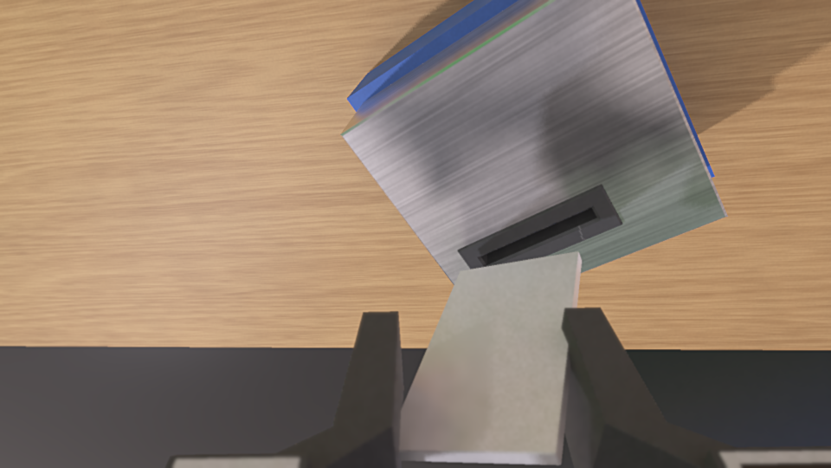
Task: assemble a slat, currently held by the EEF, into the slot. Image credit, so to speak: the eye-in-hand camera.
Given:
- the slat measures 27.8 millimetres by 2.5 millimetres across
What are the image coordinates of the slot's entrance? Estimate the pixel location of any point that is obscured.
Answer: (536, 239)
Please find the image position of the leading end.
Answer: (517, 265)
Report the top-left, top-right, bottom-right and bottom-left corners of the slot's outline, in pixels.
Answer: (480, 257), (592, 208), (597, 219), (486, 266)
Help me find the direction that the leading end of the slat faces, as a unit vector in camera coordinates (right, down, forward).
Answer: [0.32, -0.52, 0.79]
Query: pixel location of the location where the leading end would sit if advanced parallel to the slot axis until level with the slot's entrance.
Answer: (517, 248)
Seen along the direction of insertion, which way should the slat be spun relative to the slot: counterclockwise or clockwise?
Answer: It should be spun counterclockwise.
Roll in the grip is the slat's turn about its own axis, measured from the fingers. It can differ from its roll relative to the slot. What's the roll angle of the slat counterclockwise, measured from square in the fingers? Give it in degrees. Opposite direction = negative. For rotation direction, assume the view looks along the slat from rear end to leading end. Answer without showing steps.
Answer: 22
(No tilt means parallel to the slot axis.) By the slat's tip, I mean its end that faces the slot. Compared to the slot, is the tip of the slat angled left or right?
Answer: Right.
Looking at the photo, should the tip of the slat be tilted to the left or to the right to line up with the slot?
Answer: To the left.
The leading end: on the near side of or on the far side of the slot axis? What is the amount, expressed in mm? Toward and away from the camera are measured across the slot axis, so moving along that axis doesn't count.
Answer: far side, 2.3 mm
